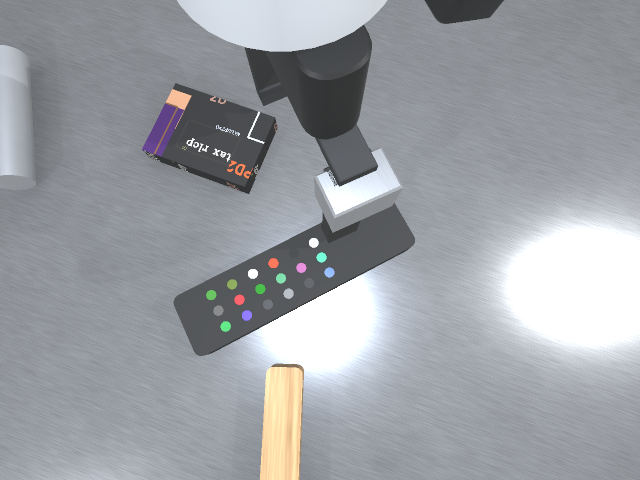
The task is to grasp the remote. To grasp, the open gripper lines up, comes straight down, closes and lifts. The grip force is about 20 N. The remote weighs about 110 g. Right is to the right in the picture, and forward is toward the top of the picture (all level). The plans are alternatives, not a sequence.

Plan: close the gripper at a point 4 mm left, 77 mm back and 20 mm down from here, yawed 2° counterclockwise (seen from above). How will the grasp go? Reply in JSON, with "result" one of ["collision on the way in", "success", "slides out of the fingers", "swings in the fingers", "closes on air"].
{"result": "success"}

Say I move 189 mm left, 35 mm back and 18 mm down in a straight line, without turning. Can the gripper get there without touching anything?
No.

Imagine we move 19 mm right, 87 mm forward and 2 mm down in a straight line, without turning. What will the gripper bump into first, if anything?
Nothing

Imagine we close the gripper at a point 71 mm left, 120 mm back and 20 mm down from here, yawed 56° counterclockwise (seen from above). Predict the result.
It slips out as the fingers close.

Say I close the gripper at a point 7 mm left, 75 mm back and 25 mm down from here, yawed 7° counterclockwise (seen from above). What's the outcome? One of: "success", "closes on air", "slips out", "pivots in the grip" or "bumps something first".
success

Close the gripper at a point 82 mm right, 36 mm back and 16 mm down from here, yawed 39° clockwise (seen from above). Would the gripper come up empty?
Yes

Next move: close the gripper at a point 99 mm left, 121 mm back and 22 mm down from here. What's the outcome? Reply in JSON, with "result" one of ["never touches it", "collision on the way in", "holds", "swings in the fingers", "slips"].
{"result": "never touches it"}

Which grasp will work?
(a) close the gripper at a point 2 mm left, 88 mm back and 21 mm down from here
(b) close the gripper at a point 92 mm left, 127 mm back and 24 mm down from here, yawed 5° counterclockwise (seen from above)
(a)

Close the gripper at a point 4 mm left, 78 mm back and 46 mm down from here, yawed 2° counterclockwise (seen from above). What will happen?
A finger hits the table on the way in.
